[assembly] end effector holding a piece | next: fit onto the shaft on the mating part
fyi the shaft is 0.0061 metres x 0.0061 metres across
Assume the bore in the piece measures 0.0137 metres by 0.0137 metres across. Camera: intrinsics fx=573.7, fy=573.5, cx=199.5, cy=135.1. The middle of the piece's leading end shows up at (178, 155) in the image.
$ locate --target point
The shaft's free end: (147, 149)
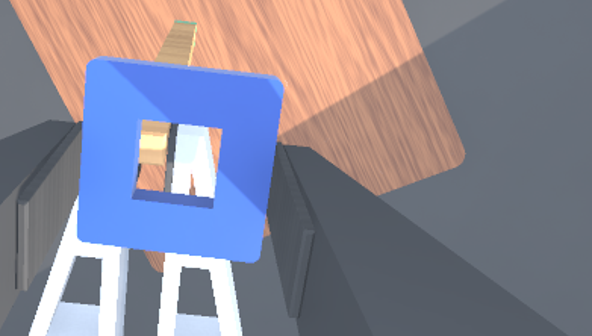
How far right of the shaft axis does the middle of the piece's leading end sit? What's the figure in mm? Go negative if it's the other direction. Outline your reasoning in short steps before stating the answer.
Leading end at (178, 155), shaft at (147, 149)
Gap along the axis ≈ 1.8 mm
Pushed straight on, it lands at (179, 152)
Its miss has a component of 31.4 px right
Scale that way ≈ 5.7 px/mm
Offset = 31.4 / 5.7 = 5.5 mm
So: 5.5
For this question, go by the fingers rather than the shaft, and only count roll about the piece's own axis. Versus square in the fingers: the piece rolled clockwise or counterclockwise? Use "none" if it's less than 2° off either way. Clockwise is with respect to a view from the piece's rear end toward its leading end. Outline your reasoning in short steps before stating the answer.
Across its leading end, its midline runs from (89, 145) to (269, 166)
Square in the fingers, that would run from (89, 145) to (269, 166)
So it's rolled about 0°
So: none
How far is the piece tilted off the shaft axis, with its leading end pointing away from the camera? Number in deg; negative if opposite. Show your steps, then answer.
If it were straight, the piece would be seen about 20° from end-on
It's seen about 16° from end-on
Its rear end leans 20 - 16 = 4° closer to the camera, so its leading end points farther from the camera
So: 4
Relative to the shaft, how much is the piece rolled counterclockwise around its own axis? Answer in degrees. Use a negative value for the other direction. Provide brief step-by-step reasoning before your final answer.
Across its leading end, its midline runs from (89, 145) to (269, 166)
Matched to the shaft, that would run from (89, 145) to (269, 166)
So it's rolled about 0°
So: 0
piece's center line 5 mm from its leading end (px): (176, 163)
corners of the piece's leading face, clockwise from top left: (94, 54), (282, 75), (257, 249), (83, 228)
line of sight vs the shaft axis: 20°
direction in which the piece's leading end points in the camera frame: [0.05, -0.23, 0.97]
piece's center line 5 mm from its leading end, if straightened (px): (177, 165)
